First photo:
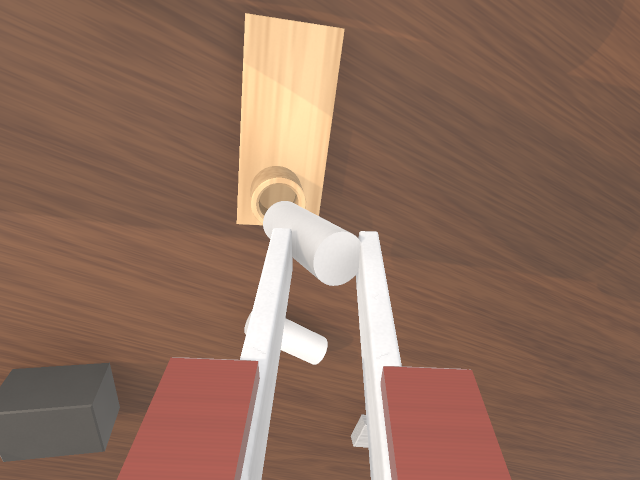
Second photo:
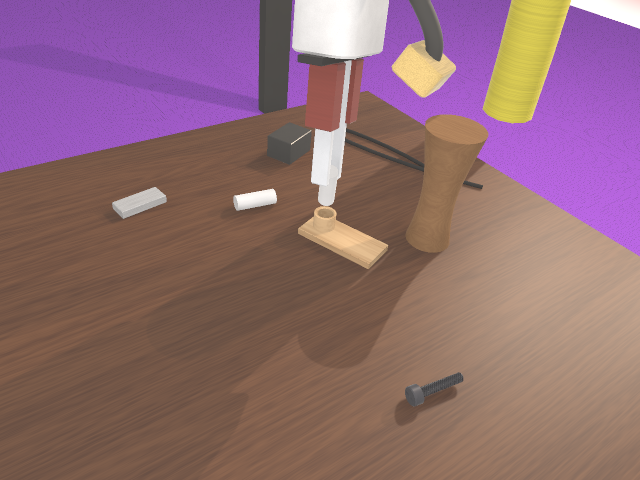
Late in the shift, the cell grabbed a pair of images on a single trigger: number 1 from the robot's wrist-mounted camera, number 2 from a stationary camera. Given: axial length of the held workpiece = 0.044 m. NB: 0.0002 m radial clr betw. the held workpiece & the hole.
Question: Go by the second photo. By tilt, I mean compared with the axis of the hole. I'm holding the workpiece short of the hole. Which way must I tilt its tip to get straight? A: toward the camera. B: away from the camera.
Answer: A
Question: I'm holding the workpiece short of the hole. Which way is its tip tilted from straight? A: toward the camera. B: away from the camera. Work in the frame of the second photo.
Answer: B
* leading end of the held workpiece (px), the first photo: [283, 221]
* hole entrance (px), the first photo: [279, 204]
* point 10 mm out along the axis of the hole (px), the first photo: [280, 214]
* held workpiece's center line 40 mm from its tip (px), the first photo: [333, 255]
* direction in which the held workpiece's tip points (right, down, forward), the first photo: [-0.44, -0.28, 0.85]
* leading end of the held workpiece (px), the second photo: [326, 199]
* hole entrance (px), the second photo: [325, 212]
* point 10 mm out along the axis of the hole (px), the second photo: [326, 204]
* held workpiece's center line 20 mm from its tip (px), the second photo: [327, 186]
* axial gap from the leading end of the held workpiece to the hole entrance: 16.3 mm
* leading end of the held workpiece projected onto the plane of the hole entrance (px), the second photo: [324, 212]
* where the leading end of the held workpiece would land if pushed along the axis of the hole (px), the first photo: [280, 205]
